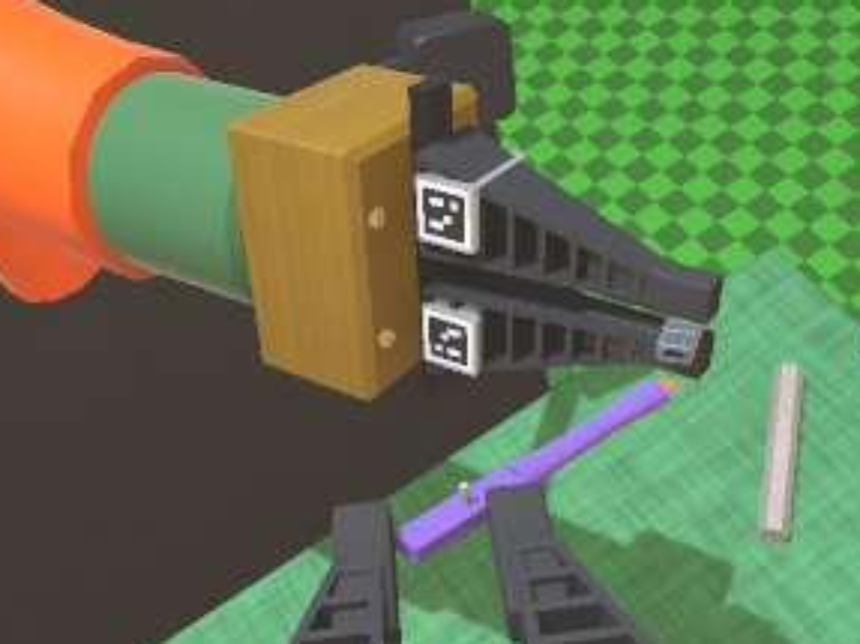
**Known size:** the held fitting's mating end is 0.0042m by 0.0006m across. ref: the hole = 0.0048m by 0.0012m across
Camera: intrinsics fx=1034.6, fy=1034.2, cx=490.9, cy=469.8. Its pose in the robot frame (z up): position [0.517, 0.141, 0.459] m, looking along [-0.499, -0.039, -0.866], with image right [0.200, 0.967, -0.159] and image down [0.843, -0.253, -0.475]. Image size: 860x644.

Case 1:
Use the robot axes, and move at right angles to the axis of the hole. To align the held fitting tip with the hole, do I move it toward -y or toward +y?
-y
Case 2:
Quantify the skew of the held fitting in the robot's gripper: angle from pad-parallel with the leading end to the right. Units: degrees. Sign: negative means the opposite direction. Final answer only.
52
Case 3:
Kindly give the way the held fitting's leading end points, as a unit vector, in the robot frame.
[-0.50, 0.78, -0.38]
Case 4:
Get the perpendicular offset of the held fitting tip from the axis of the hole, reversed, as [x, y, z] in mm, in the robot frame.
[-0.7, -1.6, -0.3]
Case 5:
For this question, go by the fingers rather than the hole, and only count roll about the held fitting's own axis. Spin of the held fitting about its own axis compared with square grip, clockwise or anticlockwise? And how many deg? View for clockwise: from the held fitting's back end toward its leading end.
Can't tell exactly from this view: somewhere between 36° clockwise and 8° anticlockwise. I'd look again from closer, or from another side.
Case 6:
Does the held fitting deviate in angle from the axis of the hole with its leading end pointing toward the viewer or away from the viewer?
Toward
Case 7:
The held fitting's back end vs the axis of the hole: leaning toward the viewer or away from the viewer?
Away
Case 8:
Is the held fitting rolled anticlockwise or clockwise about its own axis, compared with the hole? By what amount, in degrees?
Unclear from this view: somewhere between 30° clockwise and 15° anticlockwise. I'd look again from closer, or from another side.
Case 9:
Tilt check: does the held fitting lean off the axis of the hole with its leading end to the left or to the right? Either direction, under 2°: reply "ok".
Right
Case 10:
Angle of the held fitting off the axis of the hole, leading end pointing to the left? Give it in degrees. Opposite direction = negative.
-27
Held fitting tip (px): (671, 382)
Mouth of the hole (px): (673, 354)
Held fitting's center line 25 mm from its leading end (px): (595, 430)
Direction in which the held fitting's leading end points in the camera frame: [0.72, -0.44, 0.54]
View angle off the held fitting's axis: 46°
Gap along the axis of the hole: 12.1 mm
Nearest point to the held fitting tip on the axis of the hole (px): (663, 382)
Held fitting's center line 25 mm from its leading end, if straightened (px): (647, 448)
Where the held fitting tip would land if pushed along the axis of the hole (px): (681, 354)
